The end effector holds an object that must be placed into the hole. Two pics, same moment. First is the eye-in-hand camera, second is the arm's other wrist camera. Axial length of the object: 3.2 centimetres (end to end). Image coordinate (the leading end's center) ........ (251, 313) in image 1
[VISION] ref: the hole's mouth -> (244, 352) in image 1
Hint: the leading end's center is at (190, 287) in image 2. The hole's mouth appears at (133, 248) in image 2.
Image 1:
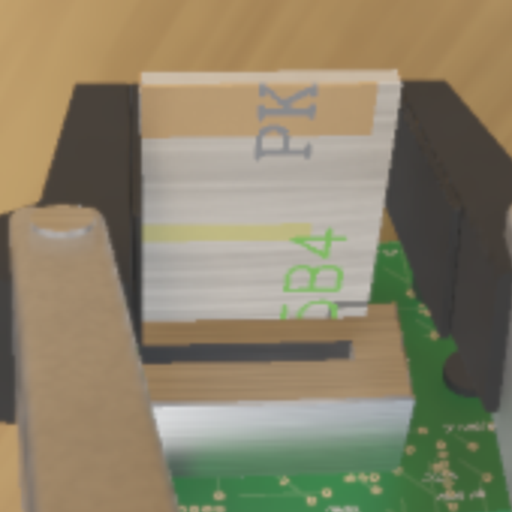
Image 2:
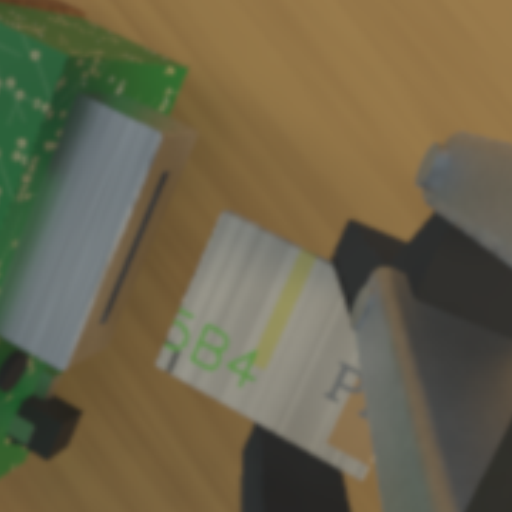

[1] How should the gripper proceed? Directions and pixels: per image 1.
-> Shift the object 4 mm away from the camera. Then slide it straight in.
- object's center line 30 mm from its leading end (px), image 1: (270, 94)
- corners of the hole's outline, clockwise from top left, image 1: (133, 344), (352, 340), (355, 359), (134, 363)
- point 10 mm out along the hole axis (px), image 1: (249, 293)
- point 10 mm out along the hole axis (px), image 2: (193, 280)
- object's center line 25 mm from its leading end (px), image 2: (353, 374)
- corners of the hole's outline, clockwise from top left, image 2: (162, 171), (170, 170), (106, 322), (97, 326)
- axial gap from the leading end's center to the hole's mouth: 11 mm
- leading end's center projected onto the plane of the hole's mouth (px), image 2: (123, 251)
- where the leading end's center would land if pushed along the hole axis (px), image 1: (245, 379)
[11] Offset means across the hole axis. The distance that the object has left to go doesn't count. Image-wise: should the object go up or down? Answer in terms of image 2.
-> Up
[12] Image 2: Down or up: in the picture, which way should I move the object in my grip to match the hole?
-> up
